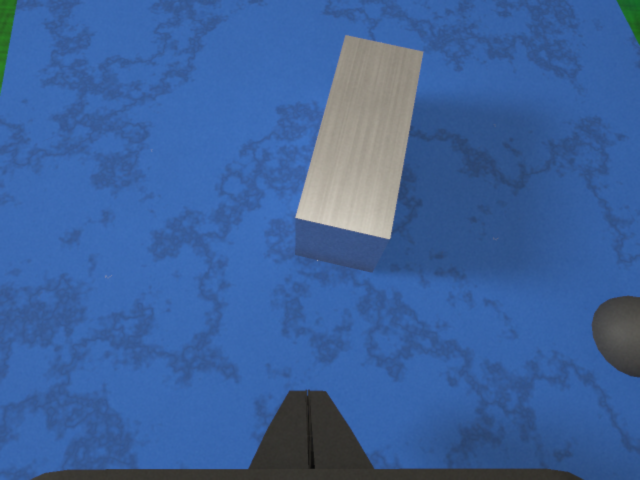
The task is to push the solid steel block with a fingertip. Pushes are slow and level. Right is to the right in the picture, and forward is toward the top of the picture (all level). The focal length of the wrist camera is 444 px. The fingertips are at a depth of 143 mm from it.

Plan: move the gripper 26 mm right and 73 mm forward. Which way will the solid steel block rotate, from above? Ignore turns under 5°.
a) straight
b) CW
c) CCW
c

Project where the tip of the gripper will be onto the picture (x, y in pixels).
(376, 211)

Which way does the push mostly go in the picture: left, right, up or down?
up

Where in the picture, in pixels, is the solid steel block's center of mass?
(358, 153)

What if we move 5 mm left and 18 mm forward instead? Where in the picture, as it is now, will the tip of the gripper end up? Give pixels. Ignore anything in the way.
(292, 356)

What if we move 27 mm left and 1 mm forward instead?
(223, 411)

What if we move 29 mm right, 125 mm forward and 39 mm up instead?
(395, 29)

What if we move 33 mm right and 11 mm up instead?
(417, 414)

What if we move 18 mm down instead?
(305, 415)
